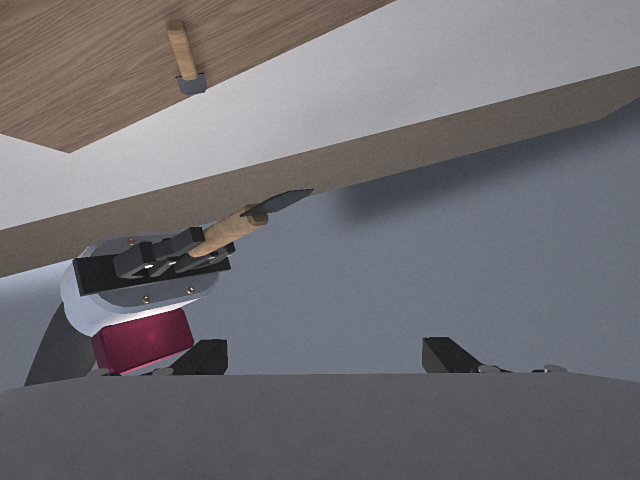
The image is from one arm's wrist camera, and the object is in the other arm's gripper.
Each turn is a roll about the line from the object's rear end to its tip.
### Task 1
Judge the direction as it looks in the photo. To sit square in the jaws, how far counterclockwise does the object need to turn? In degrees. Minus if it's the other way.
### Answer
-5

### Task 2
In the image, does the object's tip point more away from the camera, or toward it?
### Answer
toward
